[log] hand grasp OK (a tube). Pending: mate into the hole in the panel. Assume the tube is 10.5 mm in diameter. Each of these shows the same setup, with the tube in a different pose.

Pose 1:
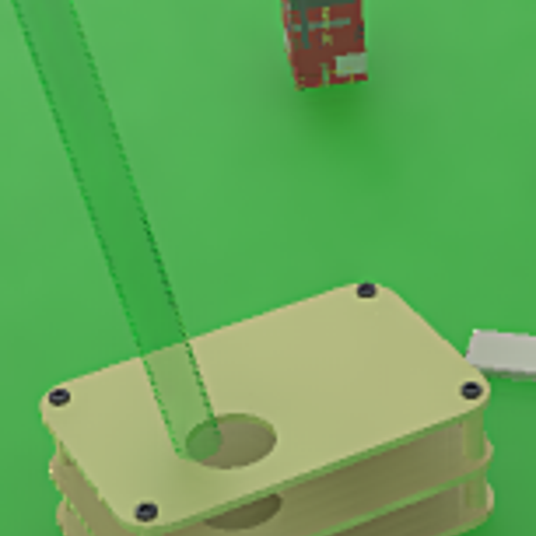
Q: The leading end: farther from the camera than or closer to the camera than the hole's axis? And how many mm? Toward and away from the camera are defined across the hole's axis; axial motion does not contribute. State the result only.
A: Closer, 1.2 mm

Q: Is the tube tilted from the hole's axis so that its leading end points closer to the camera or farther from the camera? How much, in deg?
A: Farther, 8°
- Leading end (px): [198, 443]
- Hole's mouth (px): [231, 440]

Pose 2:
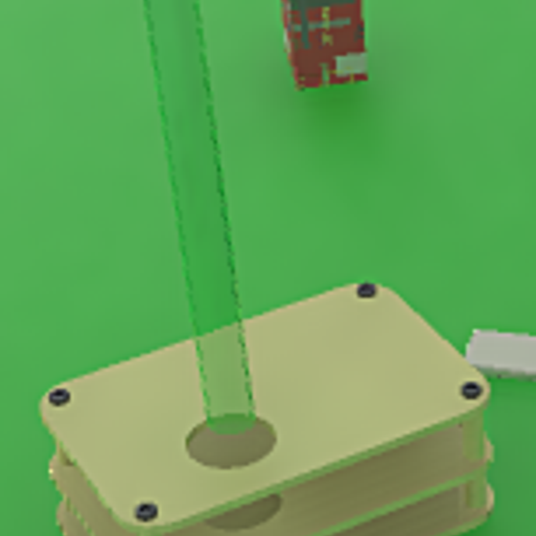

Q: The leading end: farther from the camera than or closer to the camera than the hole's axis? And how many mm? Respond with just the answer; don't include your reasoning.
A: Farther, 2.0 mm

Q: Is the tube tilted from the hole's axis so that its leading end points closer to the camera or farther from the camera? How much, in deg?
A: 0°
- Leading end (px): [231, 420]
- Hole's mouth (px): [231, 440]

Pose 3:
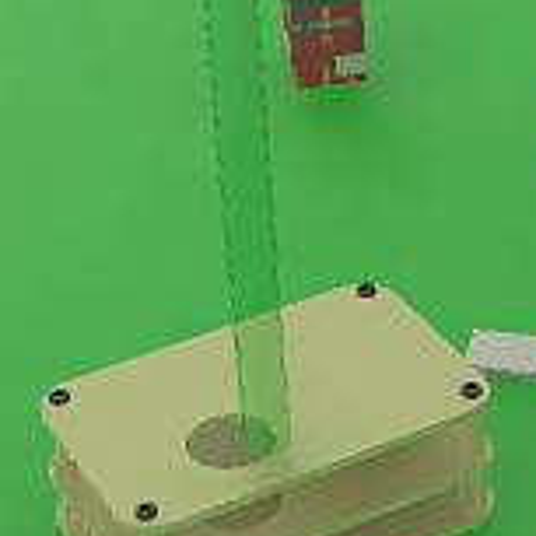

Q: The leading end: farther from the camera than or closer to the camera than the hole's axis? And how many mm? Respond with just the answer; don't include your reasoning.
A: Closer, 4.8 mm

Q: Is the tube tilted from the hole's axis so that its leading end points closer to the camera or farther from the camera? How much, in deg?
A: Farther, 2°
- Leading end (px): [267, 440]
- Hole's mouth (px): [231, 440]

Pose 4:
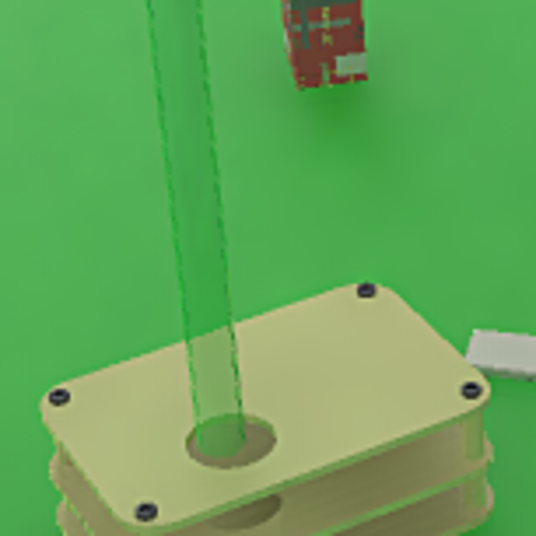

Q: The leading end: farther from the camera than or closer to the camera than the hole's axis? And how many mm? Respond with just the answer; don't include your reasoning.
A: Closer, 0.7 mm

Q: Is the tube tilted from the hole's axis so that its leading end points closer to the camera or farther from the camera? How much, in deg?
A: 0°
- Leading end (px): [221, 443]
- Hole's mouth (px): [231, 440]

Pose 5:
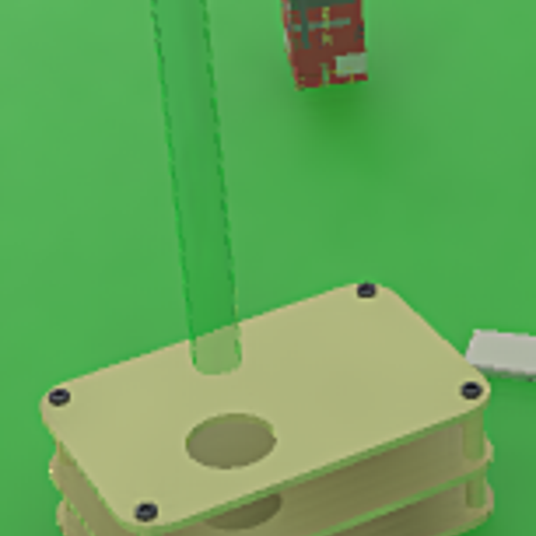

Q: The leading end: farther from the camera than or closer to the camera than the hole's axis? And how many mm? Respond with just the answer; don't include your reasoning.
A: Closer, 2.5 mm

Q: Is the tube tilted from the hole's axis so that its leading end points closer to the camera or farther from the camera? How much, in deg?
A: 0°
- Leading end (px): [217, 360]
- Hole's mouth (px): [231, 440]

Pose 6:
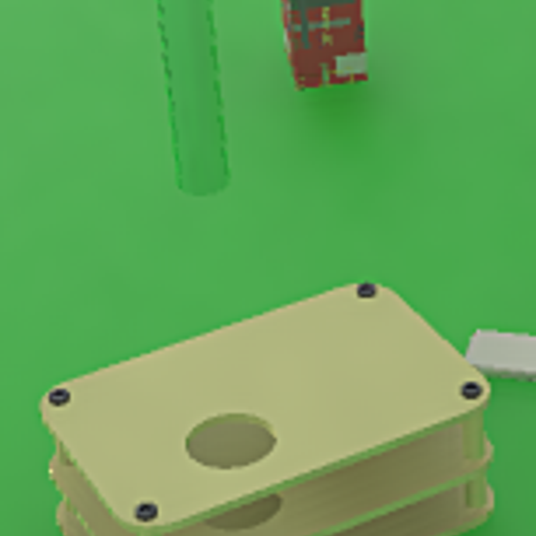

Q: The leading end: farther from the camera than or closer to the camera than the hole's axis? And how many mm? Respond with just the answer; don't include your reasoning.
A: 0.0 mm

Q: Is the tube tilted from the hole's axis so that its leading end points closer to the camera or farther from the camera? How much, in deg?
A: 0°
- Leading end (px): [203, 182]
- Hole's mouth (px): [231, 440]

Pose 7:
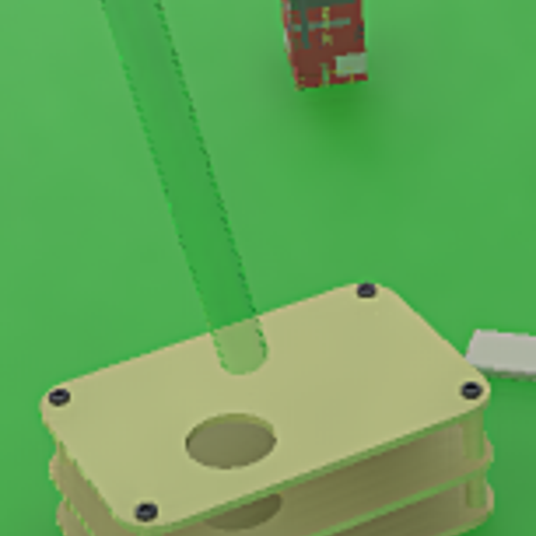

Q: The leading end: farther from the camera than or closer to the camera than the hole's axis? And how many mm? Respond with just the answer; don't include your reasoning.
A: Closer, 1.2 mm

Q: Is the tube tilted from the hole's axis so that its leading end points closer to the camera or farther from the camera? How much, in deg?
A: Farther, 6°
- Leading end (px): [244, 357]
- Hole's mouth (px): [231, 440]

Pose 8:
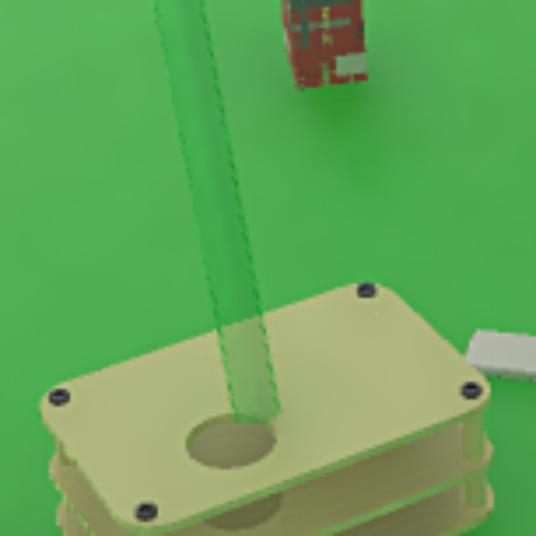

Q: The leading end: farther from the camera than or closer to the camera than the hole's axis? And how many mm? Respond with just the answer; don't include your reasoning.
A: Farther, 5.5 mm

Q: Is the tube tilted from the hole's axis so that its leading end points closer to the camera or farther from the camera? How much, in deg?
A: Closer, 18°
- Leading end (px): [257, 415]
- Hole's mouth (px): [231, 440]
